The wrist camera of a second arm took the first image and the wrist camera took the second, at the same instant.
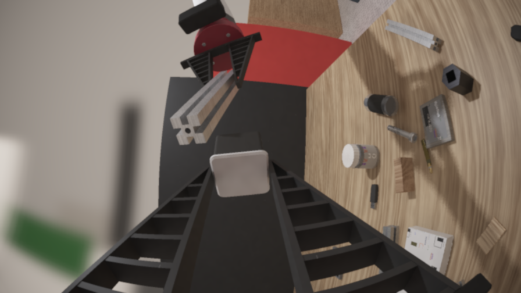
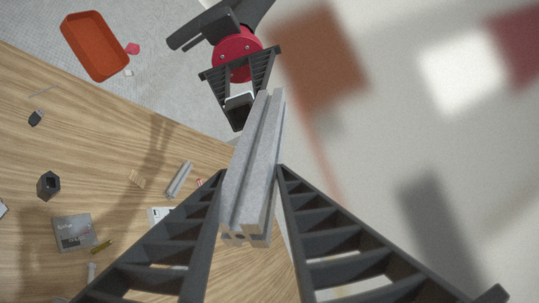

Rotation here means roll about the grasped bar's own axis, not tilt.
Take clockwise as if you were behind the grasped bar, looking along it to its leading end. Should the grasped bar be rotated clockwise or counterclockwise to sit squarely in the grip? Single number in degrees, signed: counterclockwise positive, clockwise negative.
-9.0
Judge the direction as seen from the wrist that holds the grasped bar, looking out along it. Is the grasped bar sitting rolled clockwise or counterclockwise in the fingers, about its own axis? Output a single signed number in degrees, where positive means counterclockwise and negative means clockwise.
9.0
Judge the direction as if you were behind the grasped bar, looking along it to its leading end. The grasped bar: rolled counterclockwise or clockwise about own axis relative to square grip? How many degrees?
counterclockwise, 9.0°
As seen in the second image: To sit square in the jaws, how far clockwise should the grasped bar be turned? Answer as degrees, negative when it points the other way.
9.0
